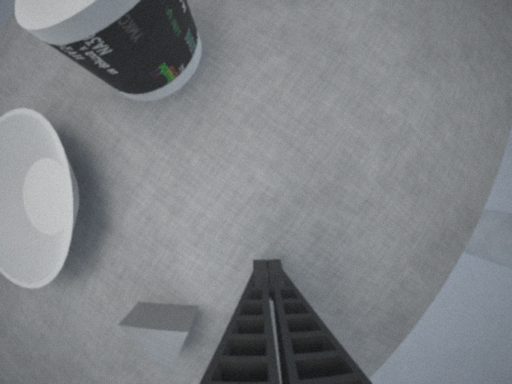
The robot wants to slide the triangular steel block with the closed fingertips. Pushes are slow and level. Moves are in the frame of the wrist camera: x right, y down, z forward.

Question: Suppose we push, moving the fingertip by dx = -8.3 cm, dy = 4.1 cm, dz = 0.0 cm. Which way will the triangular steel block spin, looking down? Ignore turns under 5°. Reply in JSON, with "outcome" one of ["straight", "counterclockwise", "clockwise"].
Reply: {"outcome": "counterclockwise"}
